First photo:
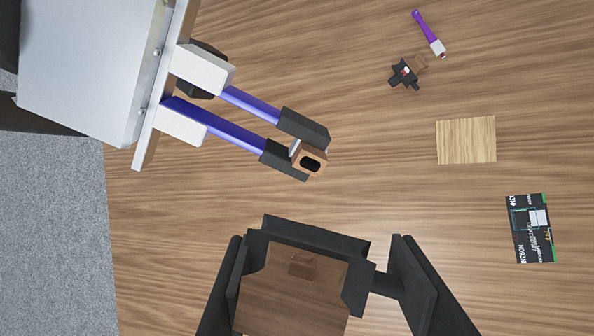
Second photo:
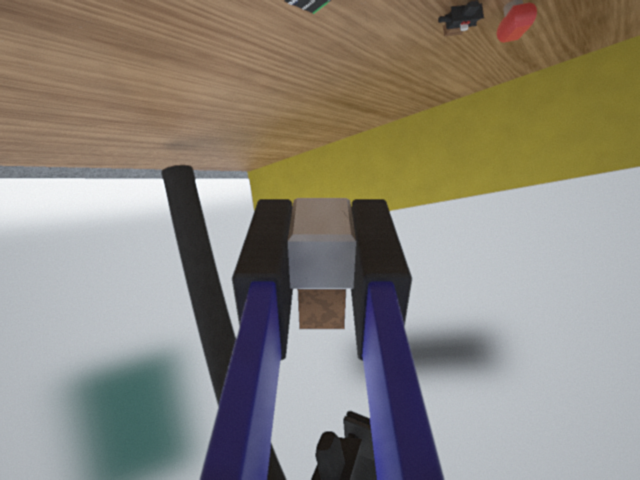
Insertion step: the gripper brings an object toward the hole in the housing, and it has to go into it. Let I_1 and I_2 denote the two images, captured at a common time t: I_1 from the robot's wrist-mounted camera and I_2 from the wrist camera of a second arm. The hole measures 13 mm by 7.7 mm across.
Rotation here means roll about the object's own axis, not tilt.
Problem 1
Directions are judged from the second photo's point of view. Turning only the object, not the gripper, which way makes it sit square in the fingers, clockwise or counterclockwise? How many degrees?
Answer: Clockwise, 12°
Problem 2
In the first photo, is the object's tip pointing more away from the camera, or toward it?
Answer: Away
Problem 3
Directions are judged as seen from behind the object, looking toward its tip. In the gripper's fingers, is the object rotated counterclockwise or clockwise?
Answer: Clockwise
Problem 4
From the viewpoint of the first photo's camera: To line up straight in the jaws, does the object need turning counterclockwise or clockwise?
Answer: Counterclockwise
